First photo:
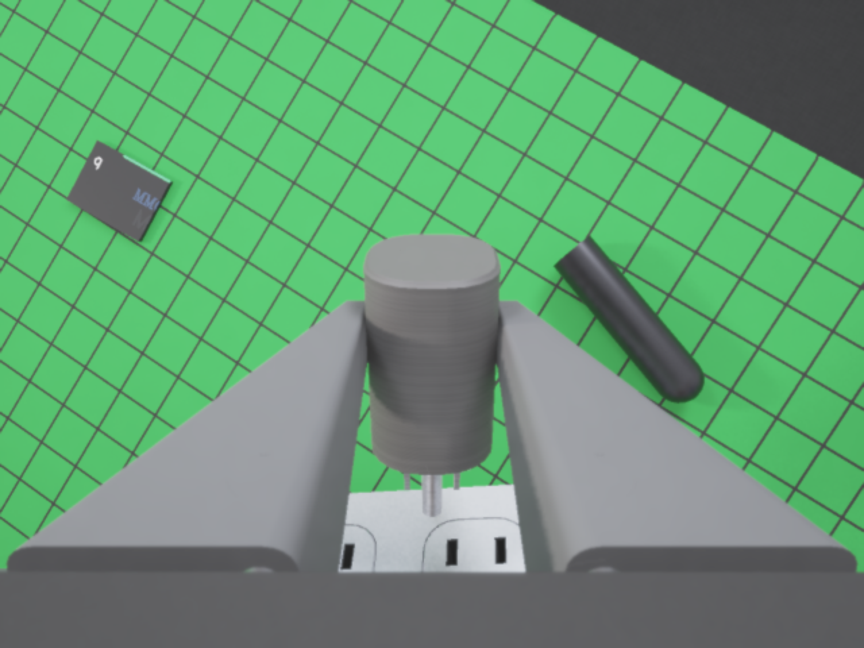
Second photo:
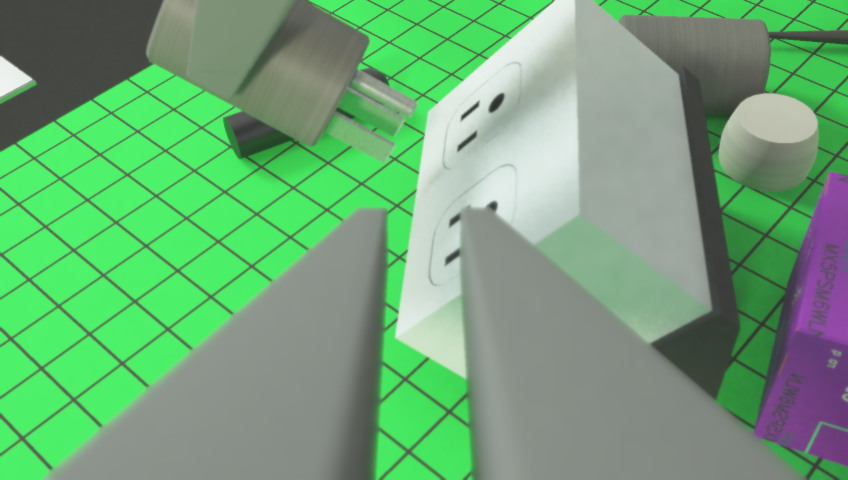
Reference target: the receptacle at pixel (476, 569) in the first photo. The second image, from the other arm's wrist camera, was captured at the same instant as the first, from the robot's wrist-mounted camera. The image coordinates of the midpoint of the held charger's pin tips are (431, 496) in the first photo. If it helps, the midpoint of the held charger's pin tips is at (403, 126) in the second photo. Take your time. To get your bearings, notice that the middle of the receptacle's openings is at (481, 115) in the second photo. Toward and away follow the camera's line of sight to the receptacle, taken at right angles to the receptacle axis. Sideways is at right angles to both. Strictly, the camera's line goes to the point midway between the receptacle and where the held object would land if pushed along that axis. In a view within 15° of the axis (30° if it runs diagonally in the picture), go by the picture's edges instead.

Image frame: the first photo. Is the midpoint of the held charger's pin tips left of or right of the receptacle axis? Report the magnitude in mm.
6.8 mm left
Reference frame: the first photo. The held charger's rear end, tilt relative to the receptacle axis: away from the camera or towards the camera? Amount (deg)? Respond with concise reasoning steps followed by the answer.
If it were straight, the held charger would be seen about 37° from end-on
It's seen about 50° from end-on
Its rear end leans 50 - 37 = 13° away from the camera, so its tip points towards the camera
Answer: 13° away
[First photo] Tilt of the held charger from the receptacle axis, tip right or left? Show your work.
Tip at (431, 496)
50 mm back along its center line: (431, 318)
If it were straight, that would be at (395, 350)
The difference has a component of 42.7 px right
At about 4.66 px/mm, that's 42.7 / 4.66 = 9.2 mm
Its rear end leans asin(9.2 / 50) = 11° that way, so its tip points left
Answer: left
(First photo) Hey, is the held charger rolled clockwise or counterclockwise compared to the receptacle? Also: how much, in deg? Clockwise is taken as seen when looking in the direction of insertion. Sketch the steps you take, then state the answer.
Across its tip, its midline runs from (403, 496) to (460, 496)
Matched to the receptacle, that would run from (404, 494) to (460, 497)
So it's rolled about 4° counterclockwise
Answer: 4° counterclockwise
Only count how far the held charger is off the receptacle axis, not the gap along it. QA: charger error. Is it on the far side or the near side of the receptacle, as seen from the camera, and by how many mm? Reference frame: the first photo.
Far side, 12.7 mm
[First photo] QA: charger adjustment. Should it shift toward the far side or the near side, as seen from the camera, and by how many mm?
Near side, 12.7 mm
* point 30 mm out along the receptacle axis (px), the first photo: (461, 498)
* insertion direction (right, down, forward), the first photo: [0.15, 0.76, 0.63]
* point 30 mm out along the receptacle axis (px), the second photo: (394, 50)
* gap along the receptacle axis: 16.6 mm
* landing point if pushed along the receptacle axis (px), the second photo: (451, 160)
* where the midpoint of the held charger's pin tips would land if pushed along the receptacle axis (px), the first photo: (441, 533)
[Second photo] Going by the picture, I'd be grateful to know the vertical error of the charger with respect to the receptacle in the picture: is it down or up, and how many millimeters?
Down, 14.3 mm
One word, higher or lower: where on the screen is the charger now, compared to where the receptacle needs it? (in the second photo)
lower
